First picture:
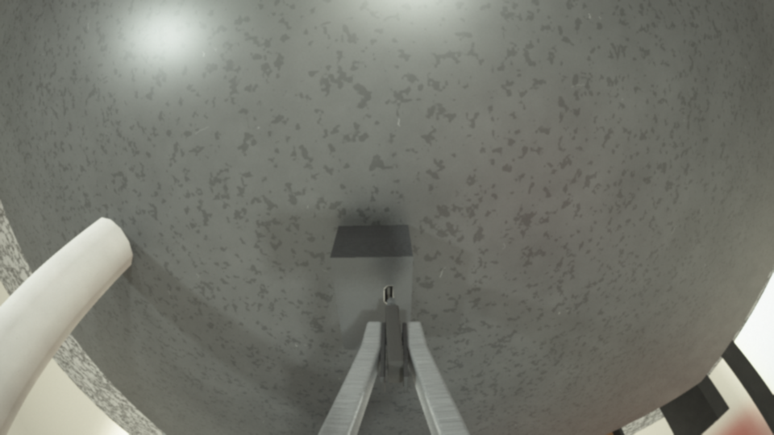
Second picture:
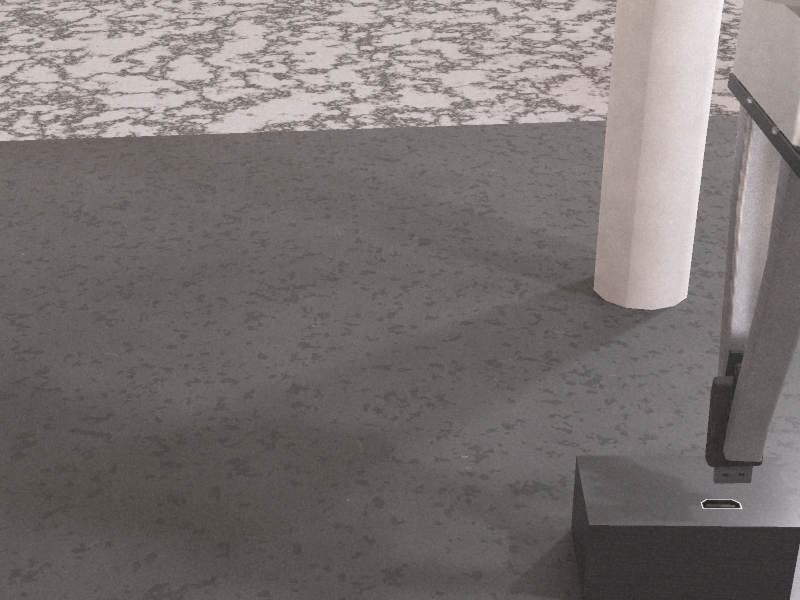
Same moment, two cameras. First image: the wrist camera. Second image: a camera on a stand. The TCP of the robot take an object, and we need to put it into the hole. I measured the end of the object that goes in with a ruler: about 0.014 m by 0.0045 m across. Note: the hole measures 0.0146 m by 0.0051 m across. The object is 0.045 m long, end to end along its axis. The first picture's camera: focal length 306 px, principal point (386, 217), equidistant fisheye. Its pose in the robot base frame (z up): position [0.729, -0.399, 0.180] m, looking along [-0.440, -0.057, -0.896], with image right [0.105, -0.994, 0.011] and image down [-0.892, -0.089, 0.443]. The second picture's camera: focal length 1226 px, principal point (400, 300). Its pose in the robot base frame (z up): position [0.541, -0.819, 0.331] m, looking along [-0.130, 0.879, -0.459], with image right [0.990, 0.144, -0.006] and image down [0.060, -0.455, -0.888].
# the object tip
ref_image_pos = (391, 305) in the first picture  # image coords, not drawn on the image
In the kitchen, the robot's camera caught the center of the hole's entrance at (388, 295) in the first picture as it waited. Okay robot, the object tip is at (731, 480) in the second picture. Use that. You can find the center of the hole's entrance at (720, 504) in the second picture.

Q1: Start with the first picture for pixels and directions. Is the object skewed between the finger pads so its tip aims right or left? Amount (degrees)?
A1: left, 3°
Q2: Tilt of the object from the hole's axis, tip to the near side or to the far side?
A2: near side
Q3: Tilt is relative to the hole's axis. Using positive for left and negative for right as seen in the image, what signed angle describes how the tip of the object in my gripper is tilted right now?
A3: 2°
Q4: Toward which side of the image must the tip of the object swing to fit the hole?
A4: Right
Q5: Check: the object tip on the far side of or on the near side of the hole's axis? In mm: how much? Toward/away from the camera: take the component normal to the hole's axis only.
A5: near side, 2 mm
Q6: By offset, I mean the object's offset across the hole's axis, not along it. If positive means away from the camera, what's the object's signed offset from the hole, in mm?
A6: -2 mm
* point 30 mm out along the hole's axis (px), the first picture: (389, 331)
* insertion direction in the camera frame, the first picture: [-0.01, -0.44, 0.90]
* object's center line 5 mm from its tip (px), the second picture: (732, 469)
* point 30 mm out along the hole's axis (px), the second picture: (729, 440)
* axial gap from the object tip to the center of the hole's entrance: 12 mm
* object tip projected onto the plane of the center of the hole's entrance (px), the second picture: (727, 505)
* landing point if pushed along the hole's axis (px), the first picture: (390, 292)
